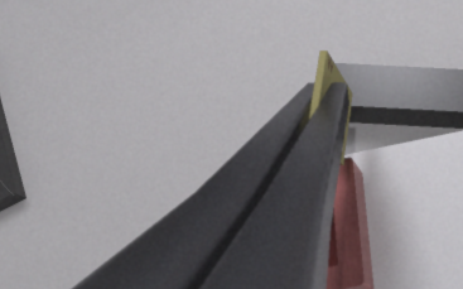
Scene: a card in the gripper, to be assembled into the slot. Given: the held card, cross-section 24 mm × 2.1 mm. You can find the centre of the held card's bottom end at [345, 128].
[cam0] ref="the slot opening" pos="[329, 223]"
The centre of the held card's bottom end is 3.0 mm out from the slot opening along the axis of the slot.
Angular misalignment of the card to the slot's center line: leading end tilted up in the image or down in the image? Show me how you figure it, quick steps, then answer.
Leading end at [345, 128]
30 mm back along its center line: [319, 92]
If it were straight, that would be at [318, 88]
The difference has a component of 3.4 px down in the image
At about 3.32 px/mm, that's 3.4 / 3.32 = 1.0 mm
Its rear end leans asin(1.0 / 30) = 2° that way, so its leading end points up in the image
So: Up
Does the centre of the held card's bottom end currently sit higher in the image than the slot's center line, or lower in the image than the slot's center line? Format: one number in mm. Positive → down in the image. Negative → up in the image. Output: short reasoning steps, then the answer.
Leading end at [345, 128], slot at [329, 223]
Gap along the axis ≈ 3.0 mm
Pushed straight in, it lands at [347, 132]
Its miss has a component of 92.3 px up in the image
Scale that way ≈ 3.16 px/mm
Offset = 92.3 / 3.16 = 29.2 mm
So: -29.2
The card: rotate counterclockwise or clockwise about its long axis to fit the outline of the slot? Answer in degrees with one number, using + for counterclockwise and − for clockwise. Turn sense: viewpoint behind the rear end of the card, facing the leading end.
12
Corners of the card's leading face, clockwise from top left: [346, 93], [352, 93], [343, 165], [336, 165]
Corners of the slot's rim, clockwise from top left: [322, 185], [330, 183], [336, 264], [327, 266]
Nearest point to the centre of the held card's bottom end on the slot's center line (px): [326, 221]
